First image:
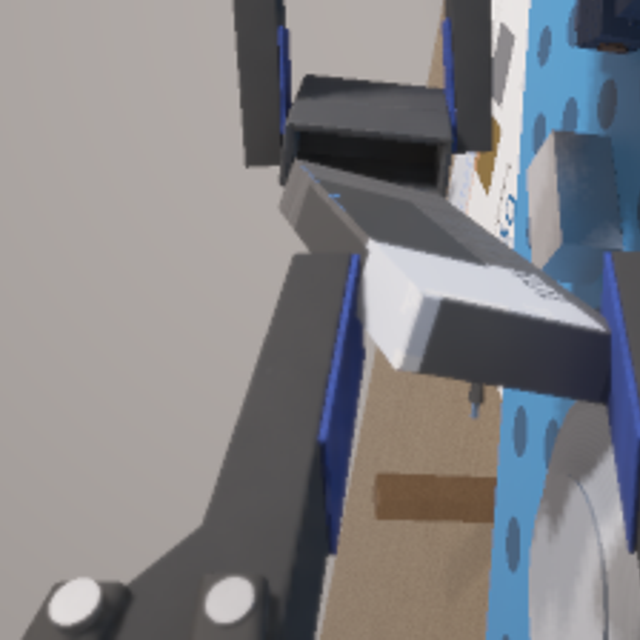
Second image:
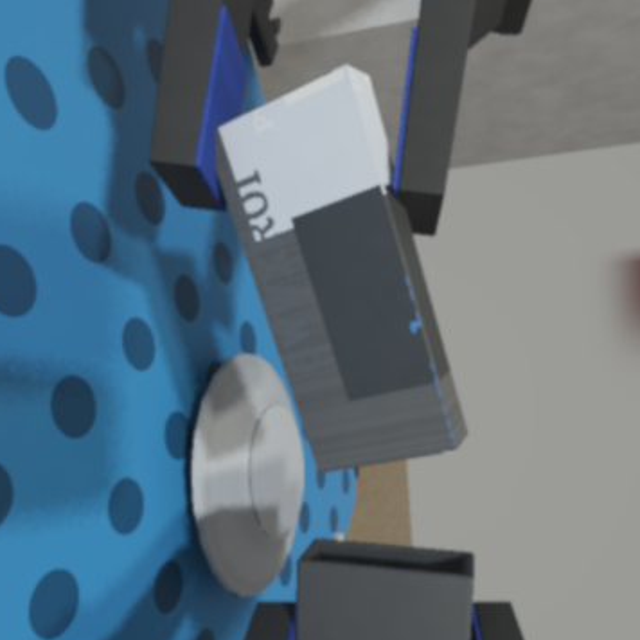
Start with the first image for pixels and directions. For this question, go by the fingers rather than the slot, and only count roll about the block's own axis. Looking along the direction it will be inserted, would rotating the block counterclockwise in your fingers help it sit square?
Yes
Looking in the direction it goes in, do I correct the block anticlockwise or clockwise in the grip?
anticlockwise
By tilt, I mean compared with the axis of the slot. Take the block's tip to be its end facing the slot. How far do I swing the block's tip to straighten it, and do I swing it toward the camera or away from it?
8°, toward the camera
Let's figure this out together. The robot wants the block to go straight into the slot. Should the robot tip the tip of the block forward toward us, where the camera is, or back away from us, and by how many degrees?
Forward toward us, 8 degrees.
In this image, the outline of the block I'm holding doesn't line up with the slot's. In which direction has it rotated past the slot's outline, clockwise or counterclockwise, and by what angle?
Clockwise, 14°.
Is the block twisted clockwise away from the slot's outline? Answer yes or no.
Yes
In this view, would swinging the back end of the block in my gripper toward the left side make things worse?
No
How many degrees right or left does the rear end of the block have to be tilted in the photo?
18° left.
